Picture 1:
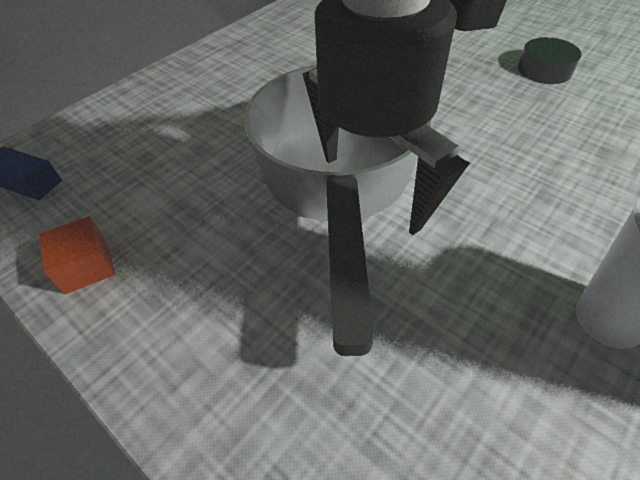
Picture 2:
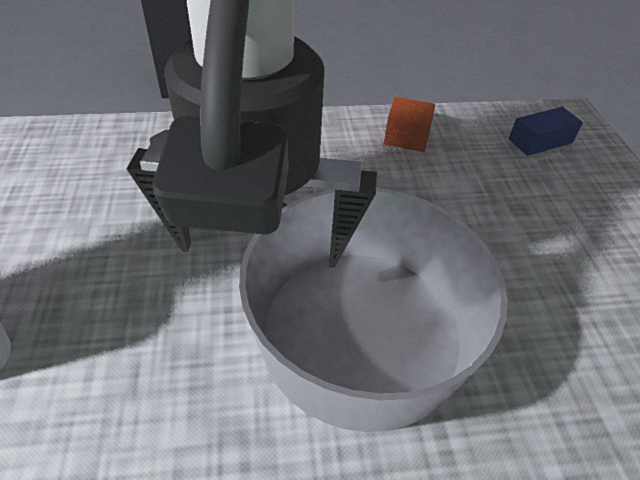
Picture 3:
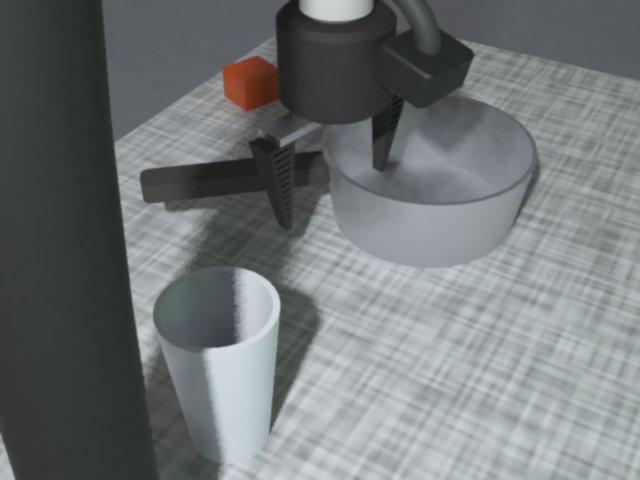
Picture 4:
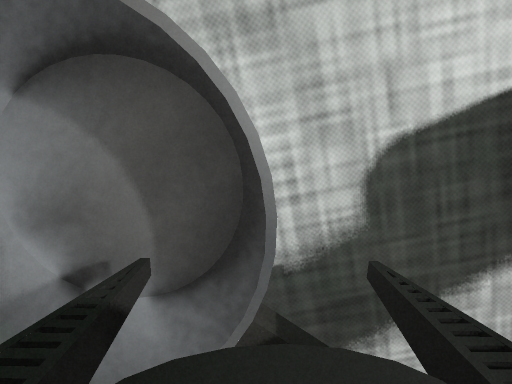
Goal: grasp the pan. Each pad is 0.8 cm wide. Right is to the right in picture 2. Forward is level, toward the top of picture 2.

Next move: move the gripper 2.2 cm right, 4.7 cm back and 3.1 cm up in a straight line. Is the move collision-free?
Yes
